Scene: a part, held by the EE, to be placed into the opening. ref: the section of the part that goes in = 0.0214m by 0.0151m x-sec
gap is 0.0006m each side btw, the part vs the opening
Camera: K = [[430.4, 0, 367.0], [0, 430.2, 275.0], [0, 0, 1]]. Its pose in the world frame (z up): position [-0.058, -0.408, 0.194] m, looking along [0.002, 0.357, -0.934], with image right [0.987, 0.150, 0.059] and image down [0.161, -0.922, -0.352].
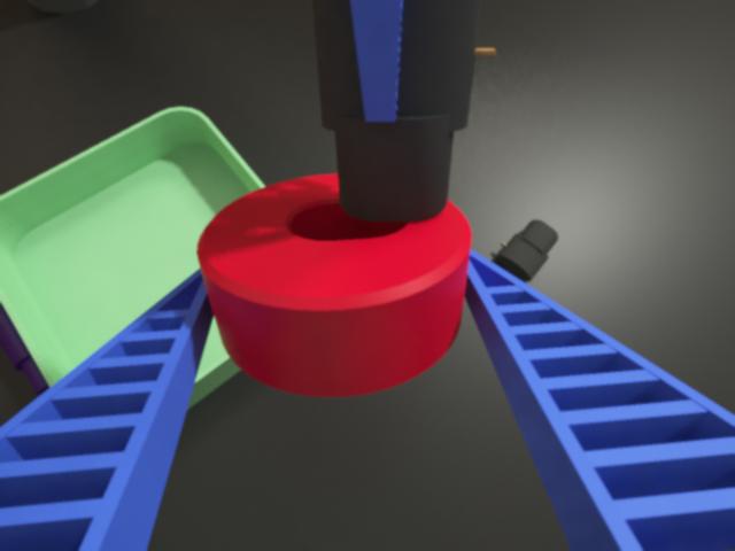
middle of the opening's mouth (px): (348, 217)
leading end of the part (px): (392, 204)
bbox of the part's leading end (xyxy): [342, 189, 443, 221]
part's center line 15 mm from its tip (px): (393, 127)
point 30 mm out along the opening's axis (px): (338, 40)
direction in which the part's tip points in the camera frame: [0.02, 0.81, 0.58]
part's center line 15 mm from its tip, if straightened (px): (393, 127)
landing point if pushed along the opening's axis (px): (392, 206)

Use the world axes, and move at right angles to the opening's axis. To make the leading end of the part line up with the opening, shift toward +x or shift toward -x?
-x

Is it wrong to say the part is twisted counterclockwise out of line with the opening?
Yes

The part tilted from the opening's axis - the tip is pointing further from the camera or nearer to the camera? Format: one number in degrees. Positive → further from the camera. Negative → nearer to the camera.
1

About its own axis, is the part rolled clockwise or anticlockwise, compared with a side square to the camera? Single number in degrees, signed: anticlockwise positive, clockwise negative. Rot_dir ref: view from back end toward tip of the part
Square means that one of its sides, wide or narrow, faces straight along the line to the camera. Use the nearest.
-2

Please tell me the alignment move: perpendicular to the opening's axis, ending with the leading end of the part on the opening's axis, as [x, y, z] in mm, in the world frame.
[-8.2, -4.9, 1.8]

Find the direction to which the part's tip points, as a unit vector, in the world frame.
[0.15, -0.54, -0.83]

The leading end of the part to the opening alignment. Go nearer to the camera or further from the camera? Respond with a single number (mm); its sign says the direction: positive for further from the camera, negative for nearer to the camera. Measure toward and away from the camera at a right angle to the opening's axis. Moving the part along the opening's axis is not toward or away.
-4.2

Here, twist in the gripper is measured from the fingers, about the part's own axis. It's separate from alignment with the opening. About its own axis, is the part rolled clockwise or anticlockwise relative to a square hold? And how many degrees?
0°
